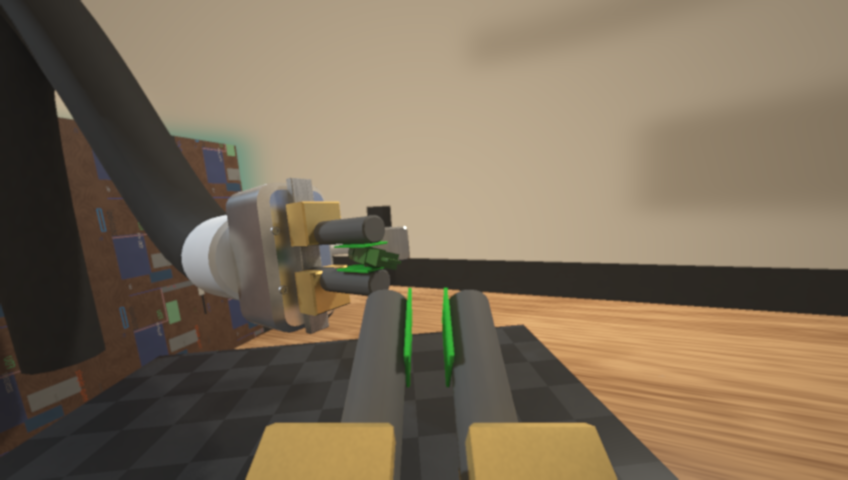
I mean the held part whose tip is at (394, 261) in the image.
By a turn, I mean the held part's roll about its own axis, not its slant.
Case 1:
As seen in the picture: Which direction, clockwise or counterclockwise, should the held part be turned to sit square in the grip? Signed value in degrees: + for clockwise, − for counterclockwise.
-19
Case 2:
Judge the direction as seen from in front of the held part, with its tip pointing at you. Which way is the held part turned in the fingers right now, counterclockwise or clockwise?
clockwise
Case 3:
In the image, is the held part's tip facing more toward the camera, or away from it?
toward
